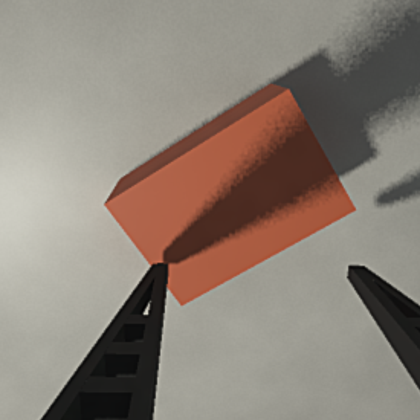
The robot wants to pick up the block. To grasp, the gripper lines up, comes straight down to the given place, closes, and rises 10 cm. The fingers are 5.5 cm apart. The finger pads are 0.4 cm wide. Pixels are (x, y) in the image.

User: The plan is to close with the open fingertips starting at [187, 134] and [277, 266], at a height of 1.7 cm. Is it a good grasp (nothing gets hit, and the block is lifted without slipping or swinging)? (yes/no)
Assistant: yes
